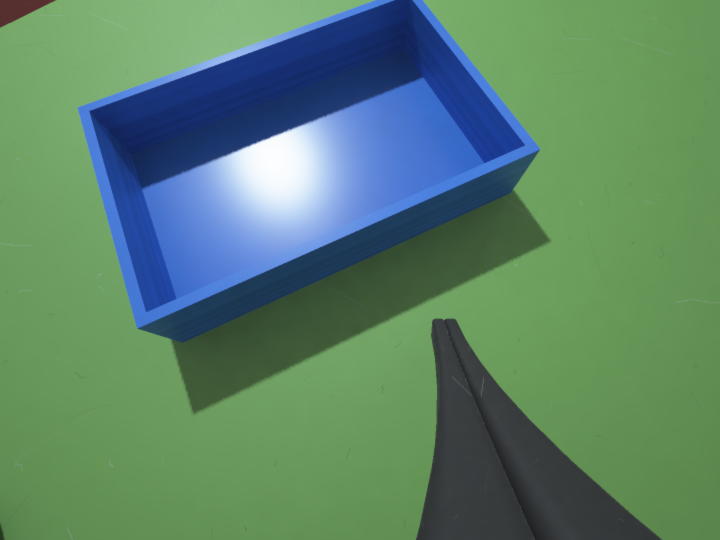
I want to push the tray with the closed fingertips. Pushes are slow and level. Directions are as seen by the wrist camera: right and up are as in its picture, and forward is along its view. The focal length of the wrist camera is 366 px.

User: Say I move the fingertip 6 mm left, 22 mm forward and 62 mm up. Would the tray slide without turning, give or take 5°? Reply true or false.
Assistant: false
